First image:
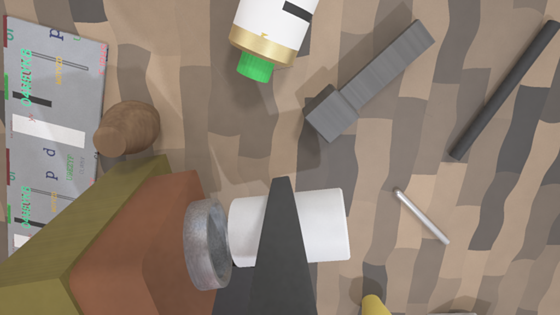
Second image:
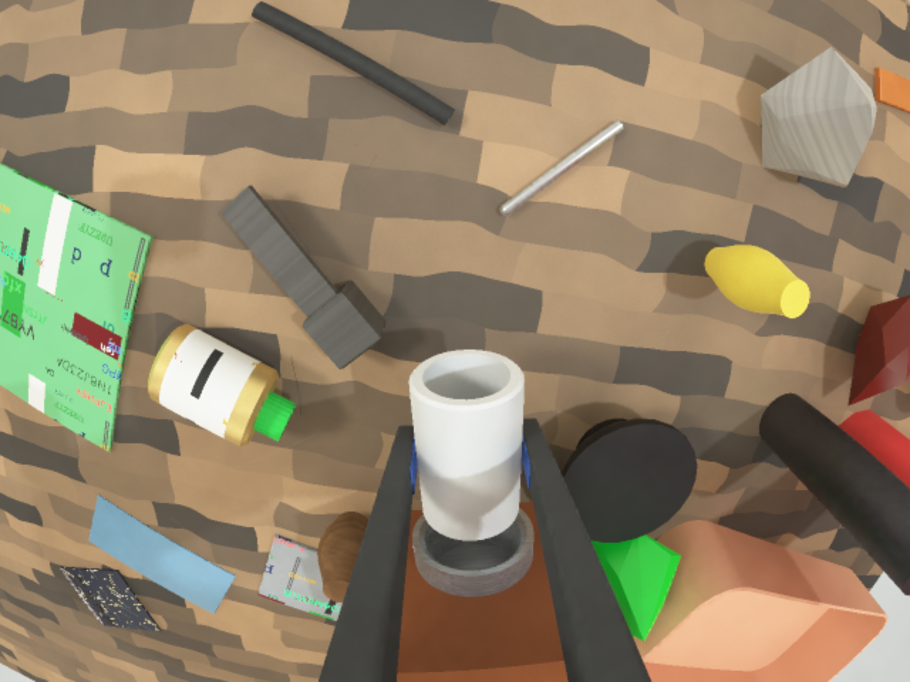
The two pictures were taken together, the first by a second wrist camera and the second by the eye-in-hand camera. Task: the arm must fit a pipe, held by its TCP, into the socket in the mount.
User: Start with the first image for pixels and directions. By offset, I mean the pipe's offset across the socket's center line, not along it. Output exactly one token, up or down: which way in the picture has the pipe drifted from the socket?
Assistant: up
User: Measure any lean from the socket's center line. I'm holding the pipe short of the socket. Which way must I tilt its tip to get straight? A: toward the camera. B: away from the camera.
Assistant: A
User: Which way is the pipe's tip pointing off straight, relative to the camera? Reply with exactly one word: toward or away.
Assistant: away
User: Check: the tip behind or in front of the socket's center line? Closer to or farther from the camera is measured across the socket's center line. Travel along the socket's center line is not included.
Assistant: behind
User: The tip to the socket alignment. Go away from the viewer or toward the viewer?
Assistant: toward
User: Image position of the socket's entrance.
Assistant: [220, 240]
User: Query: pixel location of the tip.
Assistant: [238, 231]
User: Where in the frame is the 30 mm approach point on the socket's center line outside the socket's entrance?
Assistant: [276, 231]
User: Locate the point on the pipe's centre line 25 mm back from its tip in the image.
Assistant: [284, 228]
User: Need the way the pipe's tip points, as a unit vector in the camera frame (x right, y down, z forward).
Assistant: [-0.98, 0.12, 0.15]
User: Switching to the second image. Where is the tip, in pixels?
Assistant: [470, 504]
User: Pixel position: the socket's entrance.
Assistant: [472, 532]
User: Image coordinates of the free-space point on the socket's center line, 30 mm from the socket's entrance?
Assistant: [469, 469]
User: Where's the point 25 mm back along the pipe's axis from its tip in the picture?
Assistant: [469, 454]
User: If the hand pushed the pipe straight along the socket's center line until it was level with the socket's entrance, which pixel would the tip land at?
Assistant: [471, 522]
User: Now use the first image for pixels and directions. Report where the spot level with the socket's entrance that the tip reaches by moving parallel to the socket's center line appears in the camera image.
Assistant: [222, 234]
